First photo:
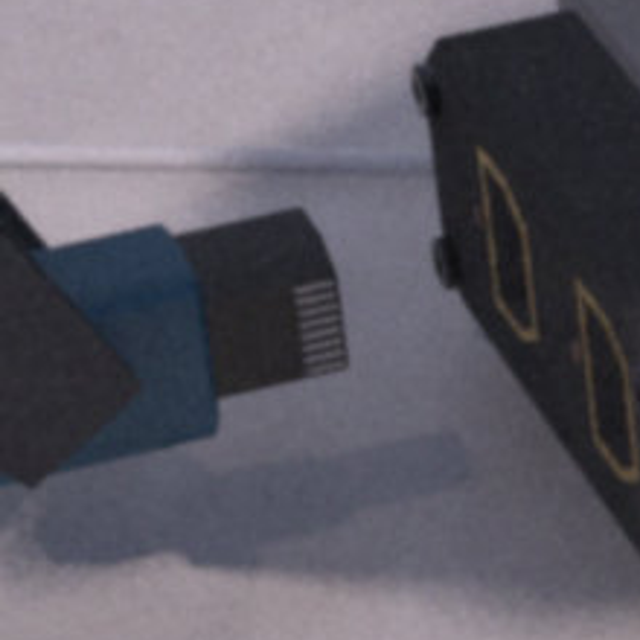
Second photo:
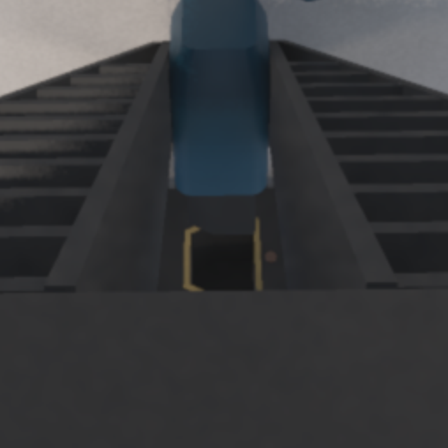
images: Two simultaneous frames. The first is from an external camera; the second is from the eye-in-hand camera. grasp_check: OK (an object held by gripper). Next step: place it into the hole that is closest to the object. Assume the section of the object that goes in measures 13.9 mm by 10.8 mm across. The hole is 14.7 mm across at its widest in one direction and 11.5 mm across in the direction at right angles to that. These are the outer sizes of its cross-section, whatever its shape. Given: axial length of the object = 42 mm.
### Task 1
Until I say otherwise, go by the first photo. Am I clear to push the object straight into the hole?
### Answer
Yes. It's lined up and straight, so guide it straight in.
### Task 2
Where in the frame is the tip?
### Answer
(328, 296)
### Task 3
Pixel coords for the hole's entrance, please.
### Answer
(509, 254)
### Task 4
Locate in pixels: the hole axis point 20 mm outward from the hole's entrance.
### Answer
(297, 303)
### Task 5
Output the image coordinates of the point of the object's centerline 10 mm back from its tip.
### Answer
(220, 321)
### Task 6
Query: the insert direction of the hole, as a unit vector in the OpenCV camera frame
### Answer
[0.90, -0.22, 0.37]
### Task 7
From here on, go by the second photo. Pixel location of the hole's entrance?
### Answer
(222, 258)
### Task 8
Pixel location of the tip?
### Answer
(221, 199)
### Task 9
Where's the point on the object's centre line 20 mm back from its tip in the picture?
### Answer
(220, 121)
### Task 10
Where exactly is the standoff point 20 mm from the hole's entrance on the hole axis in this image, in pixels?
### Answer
(221, 189)
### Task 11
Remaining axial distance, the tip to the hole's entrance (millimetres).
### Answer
17.2 mm
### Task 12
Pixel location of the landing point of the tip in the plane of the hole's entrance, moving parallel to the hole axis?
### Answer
(222, 258)
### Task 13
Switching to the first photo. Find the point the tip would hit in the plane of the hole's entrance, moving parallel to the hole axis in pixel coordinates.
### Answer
(509, 254)
